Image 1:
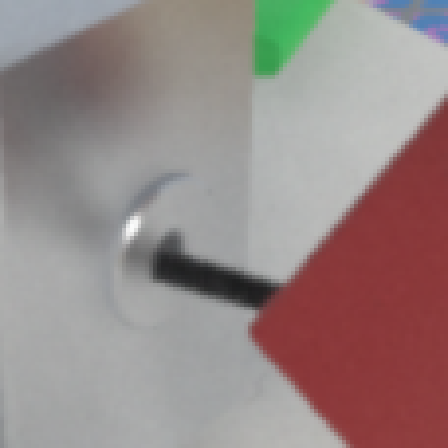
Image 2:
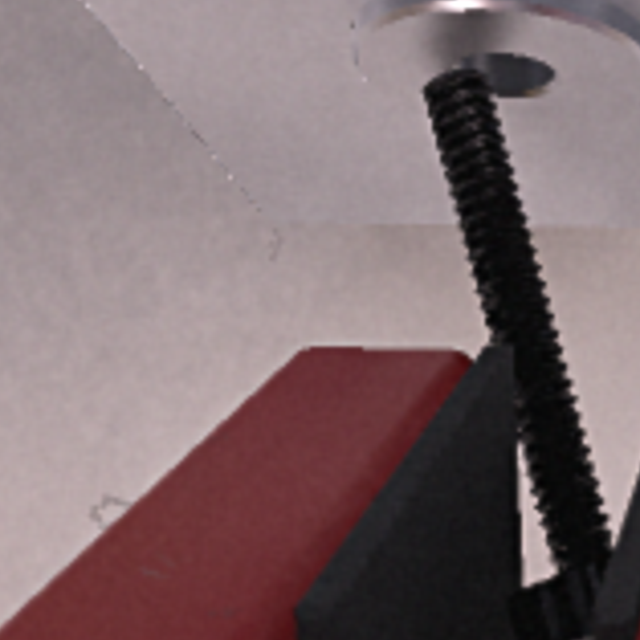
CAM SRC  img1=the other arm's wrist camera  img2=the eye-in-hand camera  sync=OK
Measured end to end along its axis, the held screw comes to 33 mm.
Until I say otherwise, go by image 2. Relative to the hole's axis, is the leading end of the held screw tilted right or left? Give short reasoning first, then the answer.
Leading end at [454, 82]
30 mm back along its center line: [591, 582]
If it were straight, that would be at [421, 599]
The difference has a component of 169.2 px right
At about 18.6 px/mm, that's 169.2 / 18.6 = 9.1 mm
Its rear end leans asin(9.1 / 30) = 18° that way, so its leading end points left
=> Left
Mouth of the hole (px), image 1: [169, 255]
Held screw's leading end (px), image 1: [157, 264]
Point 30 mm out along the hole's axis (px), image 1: [403, 358]
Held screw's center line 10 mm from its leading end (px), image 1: [245, 289]
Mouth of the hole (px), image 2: [507, 76]
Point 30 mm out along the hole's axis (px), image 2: [476, 589]
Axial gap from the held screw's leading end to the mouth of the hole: 0.7 mm
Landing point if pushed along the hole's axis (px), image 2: [455, 71]
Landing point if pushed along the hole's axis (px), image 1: [152, 262]
